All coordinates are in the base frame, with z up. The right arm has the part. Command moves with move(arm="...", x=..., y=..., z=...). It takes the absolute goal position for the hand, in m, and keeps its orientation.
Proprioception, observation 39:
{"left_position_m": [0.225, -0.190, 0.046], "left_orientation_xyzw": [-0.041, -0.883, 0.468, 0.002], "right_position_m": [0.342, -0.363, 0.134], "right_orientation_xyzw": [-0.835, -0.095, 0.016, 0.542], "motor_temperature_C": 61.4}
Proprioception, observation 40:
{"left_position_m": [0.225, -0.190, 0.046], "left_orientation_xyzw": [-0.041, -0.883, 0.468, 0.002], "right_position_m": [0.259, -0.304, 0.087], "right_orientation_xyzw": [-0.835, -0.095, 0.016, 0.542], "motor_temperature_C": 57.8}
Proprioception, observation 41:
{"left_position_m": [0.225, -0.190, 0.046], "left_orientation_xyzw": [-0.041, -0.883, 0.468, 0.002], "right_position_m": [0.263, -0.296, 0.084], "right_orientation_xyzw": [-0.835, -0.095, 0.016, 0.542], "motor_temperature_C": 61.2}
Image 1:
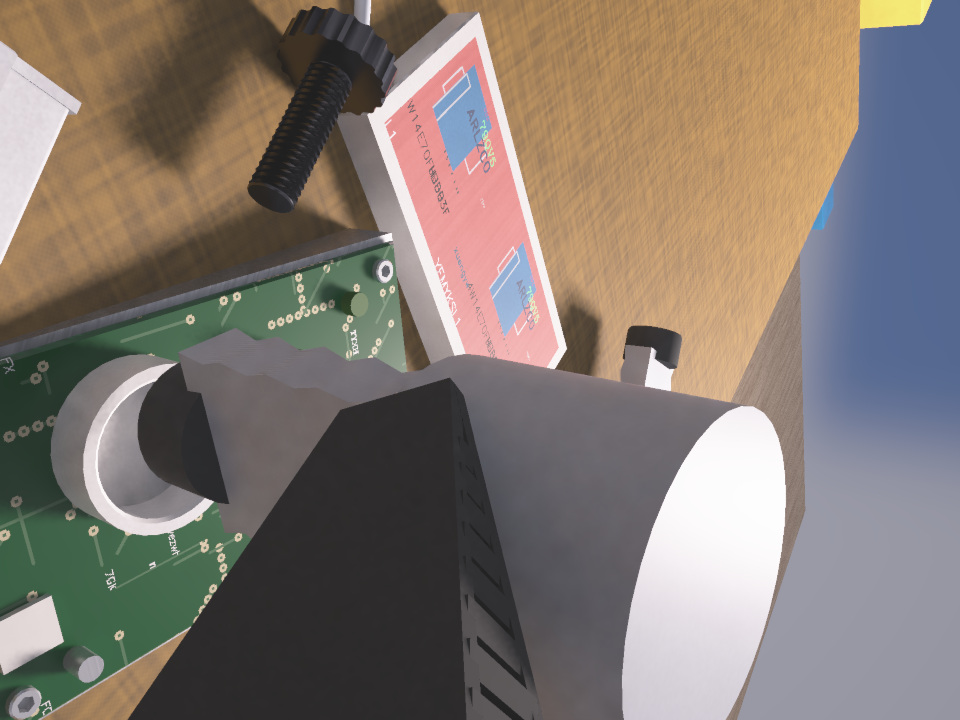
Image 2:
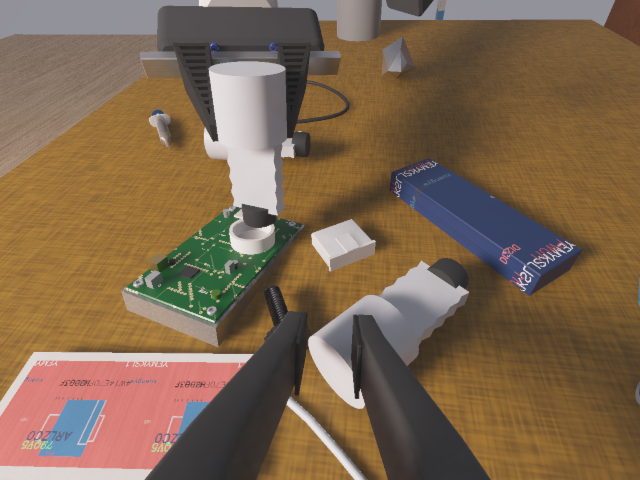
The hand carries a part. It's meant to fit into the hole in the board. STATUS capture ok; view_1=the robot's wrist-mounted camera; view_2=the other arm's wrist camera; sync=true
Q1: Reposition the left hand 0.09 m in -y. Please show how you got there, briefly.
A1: Now at [0.225, -0.190, 0.046]
Move by [0.000, -0.090, 0.000]
x: 0.225 + 0.000 = 0.225
y: -0.190 - 0.090 = -0.280
z: 0.046 + 0.000 = 0.046
Final answer: move(arm="left", x=0.225, y=-0.280, z=0.046)
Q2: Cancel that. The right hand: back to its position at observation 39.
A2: move(arm="right", x=0.342, y=-0.363, z=0.134)
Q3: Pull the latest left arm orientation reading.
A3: [-0.041, -0.883, 0.468, 0.002]
